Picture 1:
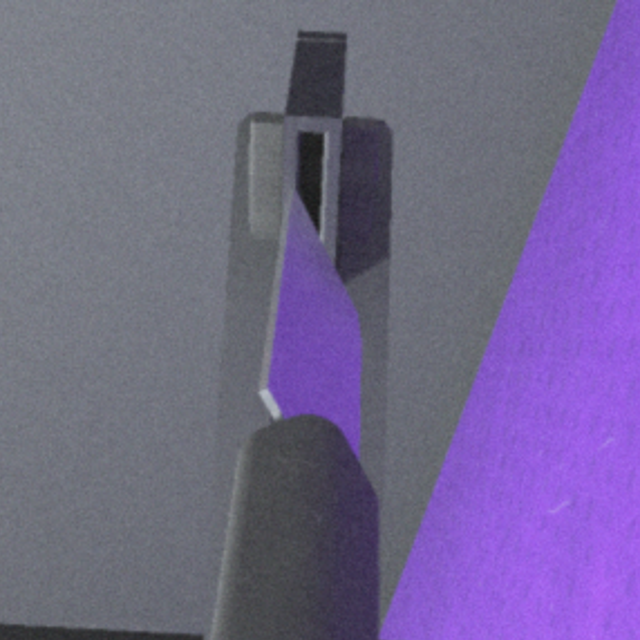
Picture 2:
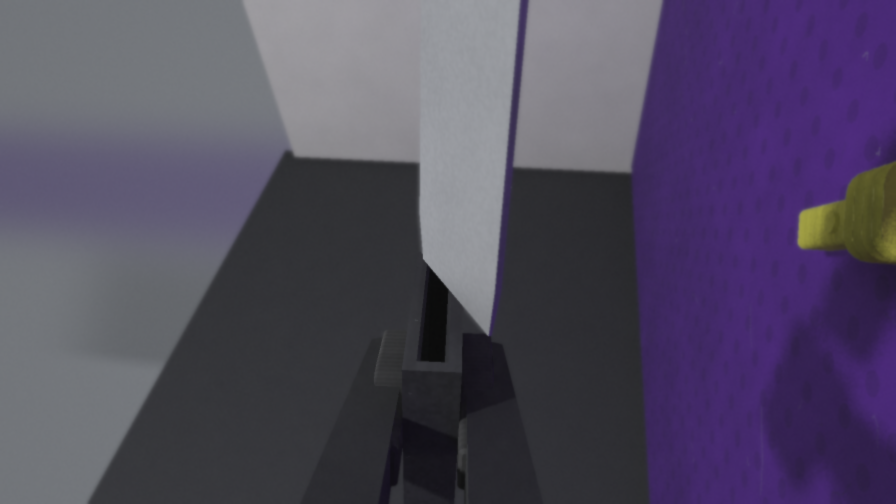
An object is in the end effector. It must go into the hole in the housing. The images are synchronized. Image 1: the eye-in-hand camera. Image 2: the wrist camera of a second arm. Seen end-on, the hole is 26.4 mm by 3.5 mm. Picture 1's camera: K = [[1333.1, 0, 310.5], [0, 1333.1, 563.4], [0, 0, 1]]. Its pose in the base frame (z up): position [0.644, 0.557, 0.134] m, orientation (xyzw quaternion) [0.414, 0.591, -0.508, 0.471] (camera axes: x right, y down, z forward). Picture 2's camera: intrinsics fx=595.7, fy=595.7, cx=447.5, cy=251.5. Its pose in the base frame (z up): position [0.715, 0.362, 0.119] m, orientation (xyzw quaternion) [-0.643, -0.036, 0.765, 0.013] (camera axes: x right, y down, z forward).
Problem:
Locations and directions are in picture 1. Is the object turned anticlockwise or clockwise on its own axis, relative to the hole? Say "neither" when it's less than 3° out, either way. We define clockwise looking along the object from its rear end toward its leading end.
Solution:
anticlockwise

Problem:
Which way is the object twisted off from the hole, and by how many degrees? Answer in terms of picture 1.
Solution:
Counterclockwise, 27.9°

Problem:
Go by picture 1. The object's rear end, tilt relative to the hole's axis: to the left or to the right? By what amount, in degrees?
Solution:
0.0°

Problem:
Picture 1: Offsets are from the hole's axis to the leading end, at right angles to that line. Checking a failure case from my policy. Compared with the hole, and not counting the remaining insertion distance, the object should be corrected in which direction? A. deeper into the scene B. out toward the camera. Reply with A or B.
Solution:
B
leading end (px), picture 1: [325, 253]
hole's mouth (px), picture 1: [309, 220]
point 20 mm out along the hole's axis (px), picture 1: [303, 277]
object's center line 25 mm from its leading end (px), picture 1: [320, 331]
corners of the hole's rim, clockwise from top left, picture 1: [300, 133], [324, 134], [317, 300], [295, 299]
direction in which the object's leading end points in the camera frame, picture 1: [0.04, -0.61, 0.79]
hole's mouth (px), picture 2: [436, 304]
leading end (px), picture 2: [454, 293]
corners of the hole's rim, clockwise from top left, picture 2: [430, 260], [449, 260], [445, 359], [420, 358]
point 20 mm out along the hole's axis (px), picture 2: [439, 192]
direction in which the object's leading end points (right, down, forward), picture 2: [-0.03, 0.85, 0.52]
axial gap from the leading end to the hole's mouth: 5 mm
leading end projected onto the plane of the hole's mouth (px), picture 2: [453, 317]
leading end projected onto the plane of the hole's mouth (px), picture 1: [326, 240]

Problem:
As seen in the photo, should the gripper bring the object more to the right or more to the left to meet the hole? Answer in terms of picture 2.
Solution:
It should bring it more to the left.

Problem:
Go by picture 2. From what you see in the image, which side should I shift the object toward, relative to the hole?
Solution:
The left
